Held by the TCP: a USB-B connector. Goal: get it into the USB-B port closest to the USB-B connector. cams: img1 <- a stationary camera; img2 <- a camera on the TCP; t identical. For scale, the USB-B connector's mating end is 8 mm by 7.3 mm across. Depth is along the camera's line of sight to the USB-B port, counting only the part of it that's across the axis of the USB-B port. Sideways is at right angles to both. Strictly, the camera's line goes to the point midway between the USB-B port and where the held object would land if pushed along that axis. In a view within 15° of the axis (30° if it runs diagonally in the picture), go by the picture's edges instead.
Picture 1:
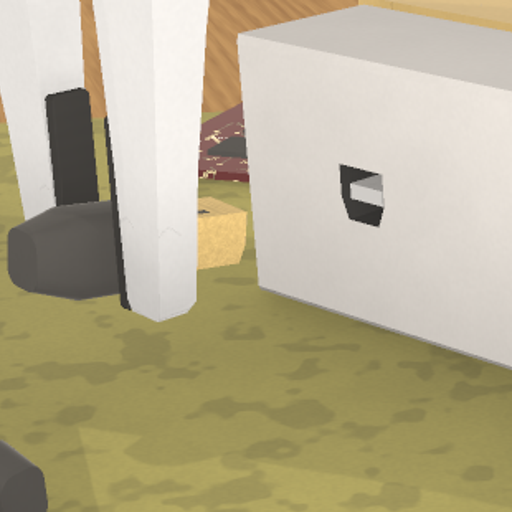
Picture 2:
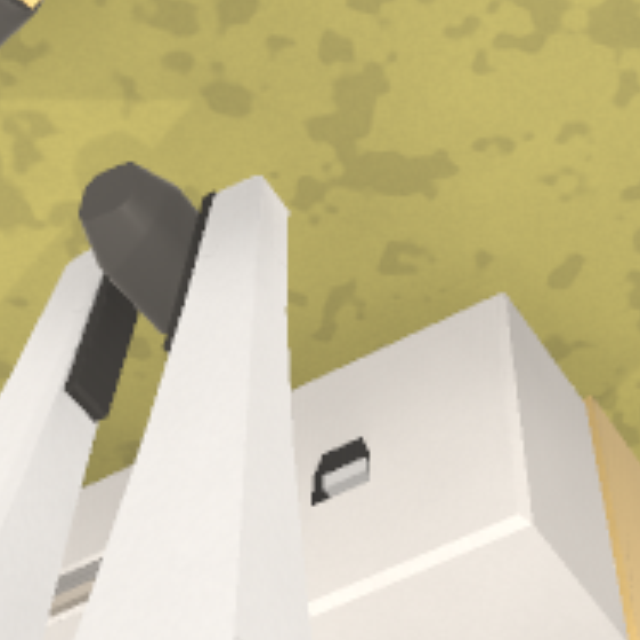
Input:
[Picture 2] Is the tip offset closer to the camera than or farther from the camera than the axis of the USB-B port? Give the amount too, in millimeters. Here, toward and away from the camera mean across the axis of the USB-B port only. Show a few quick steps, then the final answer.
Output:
Picture 2: tip at (251, 354), USB-B port at (341, 469)
Picture 1: tip at (229, 230), USB-B port at (362, 196)
Let g be the gap along the axis, d the offset away from picture 2's camera, and s the offset to the right in picture 2
s ≈ 1.0 mm
In picture 2 it looks 17.1 mm out along the axis: 0.79 g + 0.62 d = 17.1
In picture 1 it looks -1.1 mm across the axis (down is positive): 0.99 d + 0.15 s = -1.1
Solving: g = 22.6 mm, d = -1.3 mm
Answer: closer, 1.3 mm
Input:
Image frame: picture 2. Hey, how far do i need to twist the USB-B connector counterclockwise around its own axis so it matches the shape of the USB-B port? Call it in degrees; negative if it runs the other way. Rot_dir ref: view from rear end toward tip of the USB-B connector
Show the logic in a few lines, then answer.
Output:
Across its tip, its midline runs from (222, 365) to (280, 344)
Matched to the USB-B port, that would run from (222, 366) to (280, 342)
So it's rolled about 3° clockwise
Answer: 3
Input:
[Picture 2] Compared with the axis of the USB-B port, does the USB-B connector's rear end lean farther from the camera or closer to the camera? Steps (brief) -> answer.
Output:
If it were straight, the USB-B connector would be seen about 58° from end-on
It's seen about 50° from end-on
Its rear end leans 58 - 50 = 8° closer to the camera, so its tip points farther from the camera
Answer: closer
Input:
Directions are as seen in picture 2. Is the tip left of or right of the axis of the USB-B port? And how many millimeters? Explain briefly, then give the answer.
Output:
Tip at (251, 354), USB-B port at (341, 469)
Gap along the axis ≈ 22.6 mm
Pushed straight in, it lands at (350, 468)
Its miss has a component of 7.8 px right
Scale that way ≈ 8.11 px/mm
Offset = 7.8 / 8.11 = 1.0 mm
Answer: right, 1.0 mm
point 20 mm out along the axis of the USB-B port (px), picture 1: (251, 232)
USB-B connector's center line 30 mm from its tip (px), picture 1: (24, 259)
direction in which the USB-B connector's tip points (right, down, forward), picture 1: [0.69, -0.19, 0.70]
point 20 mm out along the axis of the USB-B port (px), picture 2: (253, 370)
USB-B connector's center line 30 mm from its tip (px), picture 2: (109, 192)
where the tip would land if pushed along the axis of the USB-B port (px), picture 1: (354, 190)
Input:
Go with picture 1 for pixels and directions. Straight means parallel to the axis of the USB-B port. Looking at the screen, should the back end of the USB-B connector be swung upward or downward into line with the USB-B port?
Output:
downward
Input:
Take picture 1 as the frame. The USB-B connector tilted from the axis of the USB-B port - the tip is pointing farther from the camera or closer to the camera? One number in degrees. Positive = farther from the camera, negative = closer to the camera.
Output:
-1
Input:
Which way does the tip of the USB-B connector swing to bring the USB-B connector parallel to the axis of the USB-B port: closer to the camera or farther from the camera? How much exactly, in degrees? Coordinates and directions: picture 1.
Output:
farther, 1°
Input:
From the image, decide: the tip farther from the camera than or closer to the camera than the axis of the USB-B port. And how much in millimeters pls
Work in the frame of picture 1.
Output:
farther, 1.1 mm
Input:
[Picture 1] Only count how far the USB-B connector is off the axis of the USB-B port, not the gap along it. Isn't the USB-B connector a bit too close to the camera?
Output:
No
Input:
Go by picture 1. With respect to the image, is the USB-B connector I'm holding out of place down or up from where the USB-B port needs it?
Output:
up
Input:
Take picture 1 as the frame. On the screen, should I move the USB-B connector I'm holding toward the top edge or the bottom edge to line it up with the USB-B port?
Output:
bottom
